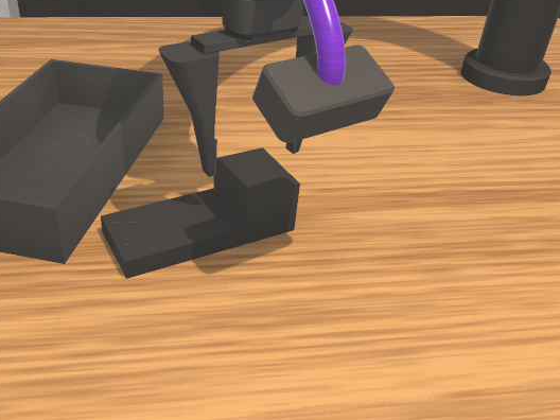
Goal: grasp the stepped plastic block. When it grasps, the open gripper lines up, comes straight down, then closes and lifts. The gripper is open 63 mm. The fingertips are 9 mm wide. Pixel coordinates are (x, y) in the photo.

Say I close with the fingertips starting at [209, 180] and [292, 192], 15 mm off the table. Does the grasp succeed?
No.
